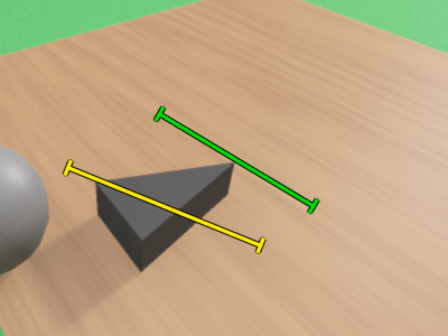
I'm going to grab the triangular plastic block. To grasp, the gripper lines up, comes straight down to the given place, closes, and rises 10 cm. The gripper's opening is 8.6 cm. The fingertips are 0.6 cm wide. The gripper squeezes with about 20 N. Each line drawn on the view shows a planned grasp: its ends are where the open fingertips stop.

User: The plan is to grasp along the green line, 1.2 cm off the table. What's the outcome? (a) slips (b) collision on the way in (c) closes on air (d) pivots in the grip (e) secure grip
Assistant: c
